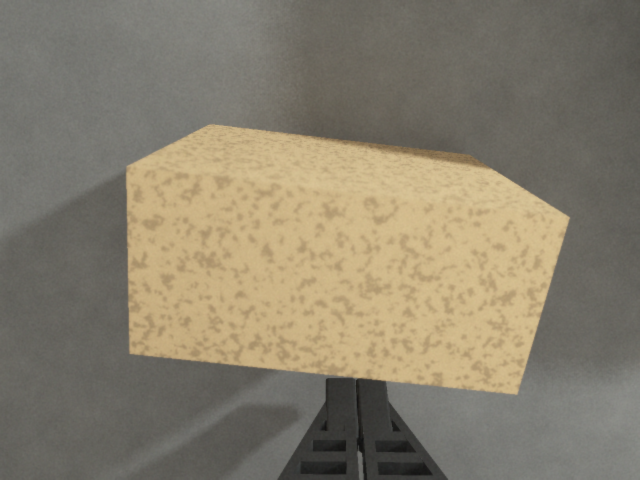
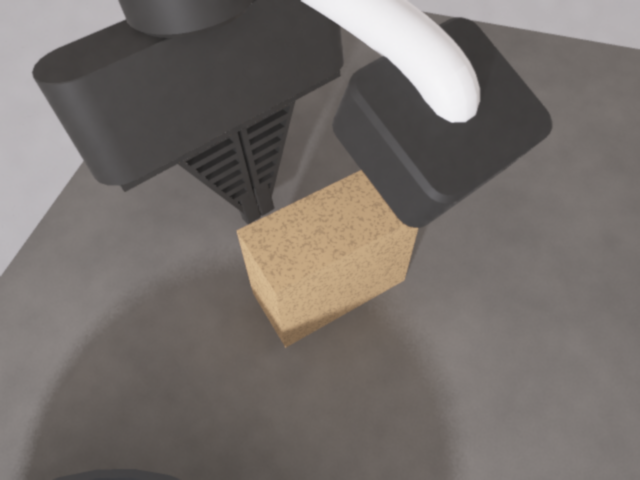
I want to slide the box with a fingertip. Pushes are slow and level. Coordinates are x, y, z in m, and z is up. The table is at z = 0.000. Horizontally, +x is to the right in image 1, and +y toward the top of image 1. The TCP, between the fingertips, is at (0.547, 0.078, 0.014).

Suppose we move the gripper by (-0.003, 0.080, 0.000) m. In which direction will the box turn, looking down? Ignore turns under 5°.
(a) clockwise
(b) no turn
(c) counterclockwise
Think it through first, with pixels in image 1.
The push goes from (355, 385) to (352, 138).
In image 1, it goes mostly up.
The center of mass is at (334, 233). Projected to the push's height, it's at (333, 213).
The push's line passes right of the center of mass.
Pushing up, right of the center of mass, turns it counterclockwise.
Answer: c
